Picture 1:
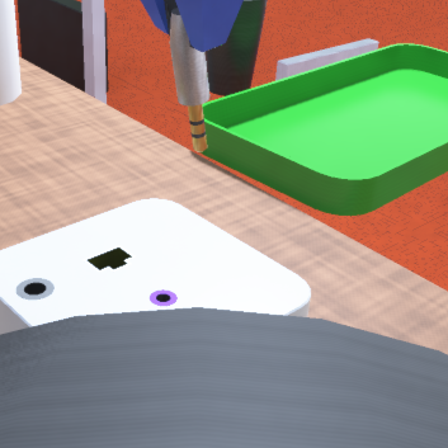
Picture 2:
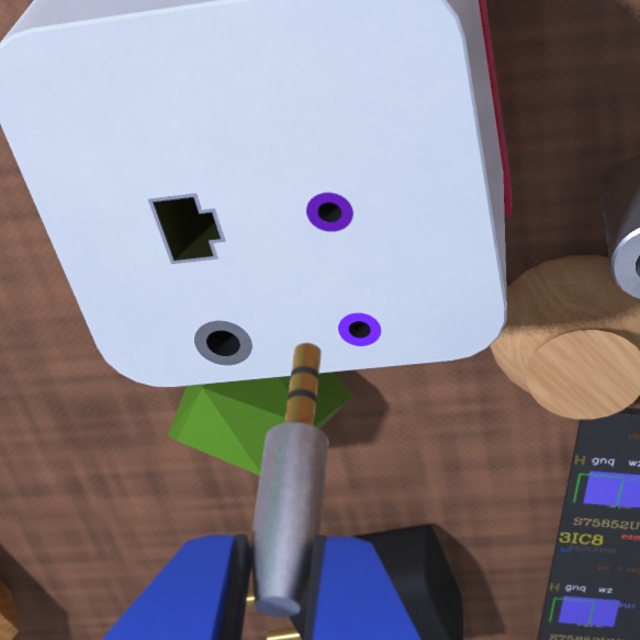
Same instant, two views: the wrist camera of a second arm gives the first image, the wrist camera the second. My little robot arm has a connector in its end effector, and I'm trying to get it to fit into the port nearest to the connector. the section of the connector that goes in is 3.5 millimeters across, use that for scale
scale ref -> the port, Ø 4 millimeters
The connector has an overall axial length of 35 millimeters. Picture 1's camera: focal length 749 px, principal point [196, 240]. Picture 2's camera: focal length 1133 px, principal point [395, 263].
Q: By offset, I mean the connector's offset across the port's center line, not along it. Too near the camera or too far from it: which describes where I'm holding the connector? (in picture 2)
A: Too near the camera.
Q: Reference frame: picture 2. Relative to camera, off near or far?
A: Near
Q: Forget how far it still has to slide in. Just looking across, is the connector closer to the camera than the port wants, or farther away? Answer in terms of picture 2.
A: closer
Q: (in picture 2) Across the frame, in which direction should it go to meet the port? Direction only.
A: left
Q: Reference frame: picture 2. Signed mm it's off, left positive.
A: -1 mm
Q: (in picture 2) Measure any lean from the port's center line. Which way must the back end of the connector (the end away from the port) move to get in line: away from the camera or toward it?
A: Toward it
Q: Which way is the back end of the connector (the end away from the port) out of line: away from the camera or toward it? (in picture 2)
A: Away from the camera
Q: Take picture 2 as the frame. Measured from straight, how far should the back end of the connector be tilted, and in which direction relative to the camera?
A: 10.7°, toward the camera
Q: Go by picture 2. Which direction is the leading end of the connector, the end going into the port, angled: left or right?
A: left
